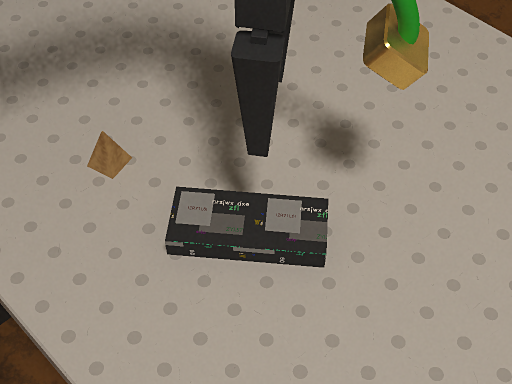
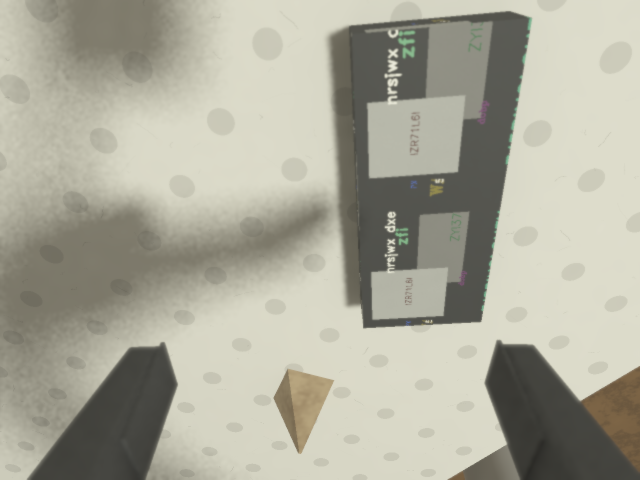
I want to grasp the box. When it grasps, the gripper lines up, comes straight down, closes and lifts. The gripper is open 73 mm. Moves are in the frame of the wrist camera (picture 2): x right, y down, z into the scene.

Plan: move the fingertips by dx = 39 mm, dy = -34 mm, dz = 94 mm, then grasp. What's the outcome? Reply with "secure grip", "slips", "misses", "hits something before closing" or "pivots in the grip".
secure grip
